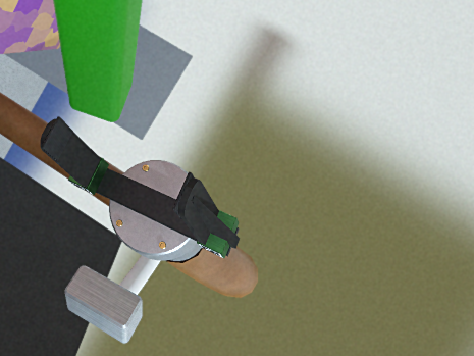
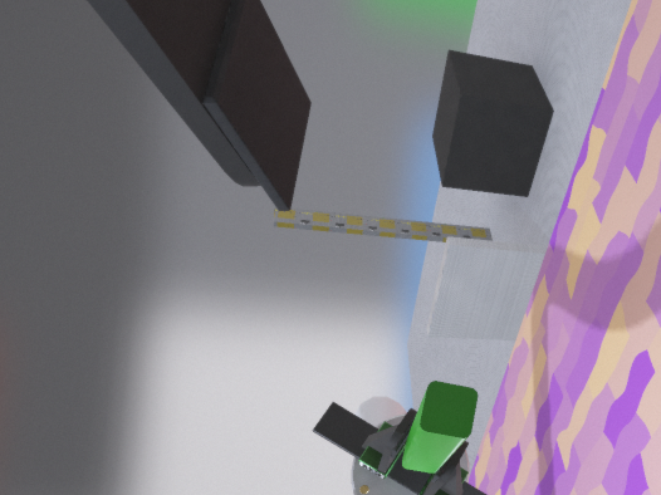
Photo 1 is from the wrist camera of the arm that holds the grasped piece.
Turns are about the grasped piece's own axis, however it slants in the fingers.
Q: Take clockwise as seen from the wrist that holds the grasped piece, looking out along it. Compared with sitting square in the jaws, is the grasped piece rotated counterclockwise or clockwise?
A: Clockwise
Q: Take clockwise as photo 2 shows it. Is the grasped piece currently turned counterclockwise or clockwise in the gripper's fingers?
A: Counterclockwise
